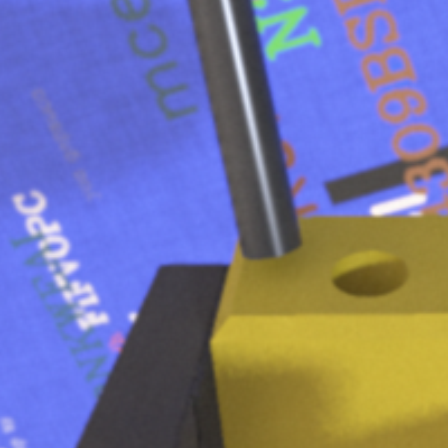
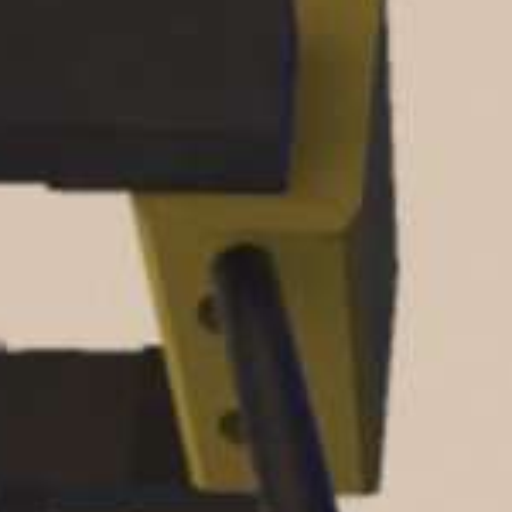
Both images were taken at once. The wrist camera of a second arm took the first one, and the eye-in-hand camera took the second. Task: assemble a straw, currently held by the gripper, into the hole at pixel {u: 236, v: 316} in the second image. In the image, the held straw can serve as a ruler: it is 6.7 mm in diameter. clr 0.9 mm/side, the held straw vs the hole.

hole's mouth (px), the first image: (369, 273)
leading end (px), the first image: (272, 248)
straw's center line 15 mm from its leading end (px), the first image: (244, 116)
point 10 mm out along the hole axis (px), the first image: (365, 195)
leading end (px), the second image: (242, 269)
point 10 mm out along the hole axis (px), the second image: (226, 396)
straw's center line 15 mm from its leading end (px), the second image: (268, 376)
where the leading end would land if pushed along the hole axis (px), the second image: (244, 251)
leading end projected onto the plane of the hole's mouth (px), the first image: (274, 264)
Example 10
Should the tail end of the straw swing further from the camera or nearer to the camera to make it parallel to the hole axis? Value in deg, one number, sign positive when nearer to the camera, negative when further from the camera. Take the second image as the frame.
-12
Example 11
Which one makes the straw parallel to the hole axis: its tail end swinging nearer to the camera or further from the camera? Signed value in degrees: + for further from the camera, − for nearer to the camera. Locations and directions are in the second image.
+12
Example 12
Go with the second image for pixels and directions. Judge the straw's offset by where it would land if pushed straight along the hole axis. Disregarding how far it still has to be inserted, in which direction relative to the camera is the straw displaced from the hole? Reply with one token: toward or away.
toward
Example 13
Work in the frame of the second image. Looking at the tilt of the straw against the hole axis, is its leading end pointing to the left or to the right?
left
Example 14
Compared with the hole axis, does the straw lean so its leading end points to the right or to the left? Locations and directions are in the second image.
left
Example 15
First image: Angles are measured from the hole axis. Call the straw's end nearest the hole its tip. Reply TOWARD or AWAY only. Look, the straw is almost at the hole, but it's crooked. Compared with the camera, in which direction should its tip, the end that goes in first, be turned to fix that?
AWAY
